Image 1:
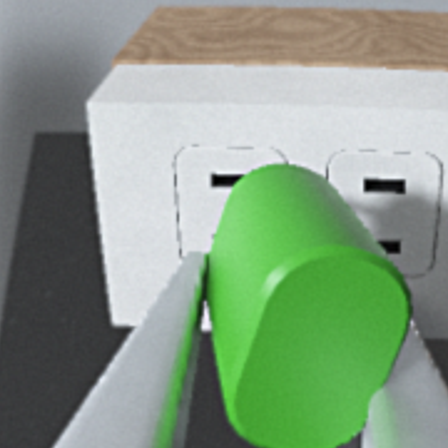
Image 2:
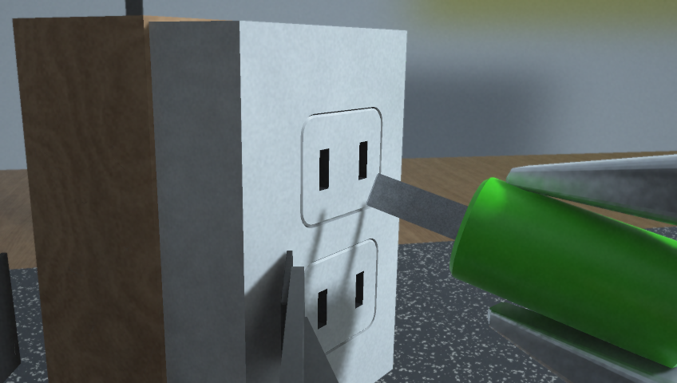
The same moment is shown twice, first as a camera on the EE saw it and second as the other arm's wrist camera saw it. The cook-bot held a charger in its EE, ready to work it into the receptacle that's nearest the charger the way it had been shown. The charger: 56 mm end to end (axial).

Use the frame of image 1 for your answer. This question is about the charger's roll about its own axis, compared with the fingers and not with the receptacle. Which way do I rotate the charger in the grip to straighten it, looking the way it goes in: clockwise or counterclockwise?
counterclockwise
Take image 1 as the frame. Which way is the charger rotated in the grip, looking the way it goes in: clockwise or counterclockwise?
clockwise
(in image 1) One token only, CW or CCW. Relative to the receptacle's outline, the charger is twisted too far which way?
CW
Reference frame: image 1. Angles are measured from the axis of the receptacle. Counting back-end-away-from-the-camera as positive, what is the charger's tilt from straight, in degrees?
-12 degrees
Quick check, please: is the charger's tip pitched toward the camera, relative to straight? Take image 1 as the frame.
No
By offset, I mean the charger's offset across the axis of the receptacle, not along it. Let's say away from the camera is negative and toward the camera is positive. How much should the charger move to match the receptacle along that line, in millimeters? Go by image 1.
-4.9 mm
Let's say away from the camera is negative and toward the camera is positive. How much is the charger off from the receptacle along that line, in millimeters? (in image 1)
+4.9 mm
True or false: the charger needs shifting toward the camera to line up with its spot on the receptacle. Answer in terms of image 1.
False
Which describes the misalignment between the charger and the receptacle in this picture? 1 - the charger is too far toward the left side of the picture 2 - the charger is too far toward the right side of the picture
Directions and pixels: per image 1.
2
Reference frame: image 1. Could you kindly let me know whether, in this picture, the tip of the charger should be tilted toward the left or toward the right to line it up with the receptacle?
The tip should be tilted toward the right.
